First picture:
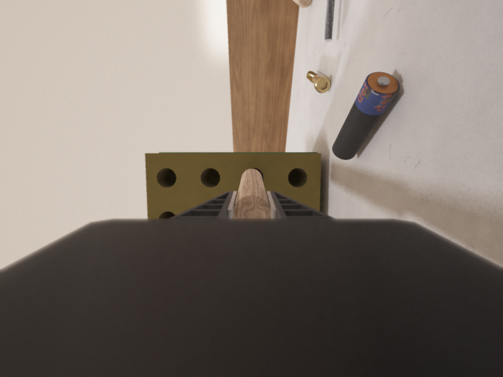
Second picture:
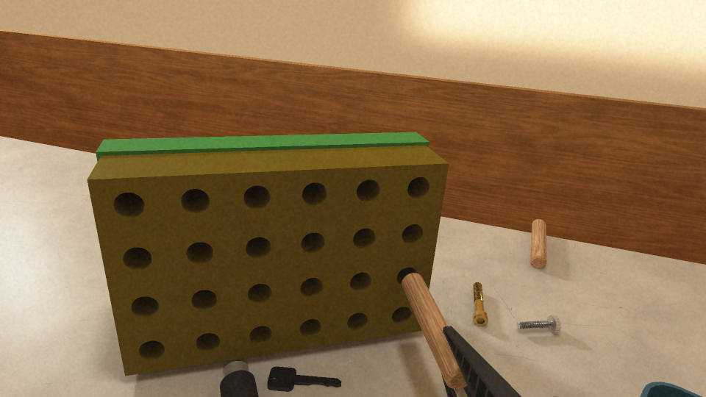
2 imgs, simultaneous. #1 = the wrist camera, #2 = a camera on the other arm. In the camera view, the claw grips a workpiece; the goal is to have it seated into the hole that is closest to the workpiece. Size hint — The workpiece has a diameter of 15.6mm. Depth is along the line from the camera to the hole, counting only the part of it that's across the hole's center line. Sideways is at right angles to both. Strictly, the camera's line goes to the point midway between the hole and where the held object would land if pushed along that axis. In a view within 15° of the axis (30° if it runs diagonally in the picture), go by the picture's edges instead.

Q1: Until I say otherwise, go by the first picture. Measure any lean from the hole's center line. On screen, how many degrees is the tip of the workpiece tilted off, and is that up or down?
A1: 6°, up
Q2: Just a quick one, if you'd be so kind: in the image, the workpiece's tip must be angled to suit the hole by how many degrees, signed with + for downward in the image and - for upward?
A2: +6°
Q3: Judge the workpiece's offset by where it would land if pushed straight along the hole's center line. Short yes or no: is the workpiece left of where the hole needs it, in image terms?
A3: Yes
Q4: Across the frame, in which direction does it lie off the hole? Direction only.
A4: left
